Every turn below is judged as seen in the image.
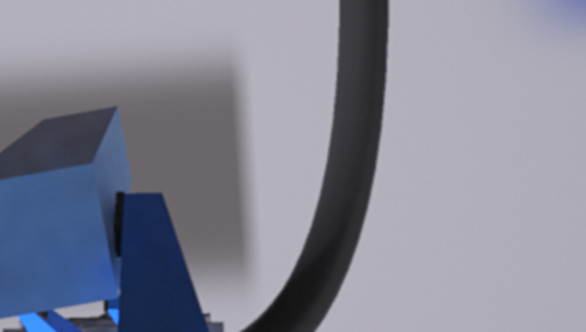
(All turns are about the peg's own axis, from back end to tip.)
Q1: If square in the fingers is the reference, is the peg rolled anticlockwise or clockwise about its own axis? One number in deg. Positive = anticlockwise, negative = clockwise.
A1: 8
